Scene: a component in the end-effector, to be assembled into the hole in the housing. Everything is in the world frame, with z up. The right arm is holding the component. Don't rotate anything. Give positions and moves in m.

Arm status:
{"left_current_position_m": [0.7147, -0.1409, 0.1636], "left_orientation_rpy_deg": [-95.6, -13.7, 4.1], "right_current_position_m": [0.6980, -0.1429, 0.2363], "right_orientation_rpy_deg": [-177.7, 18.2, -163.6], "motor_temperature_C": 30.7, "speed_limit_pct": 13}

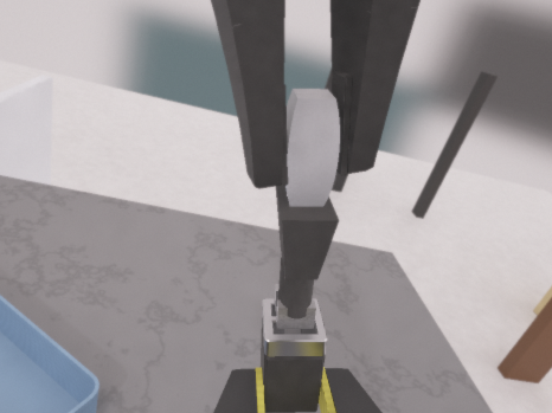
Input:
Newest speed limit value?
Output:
13%
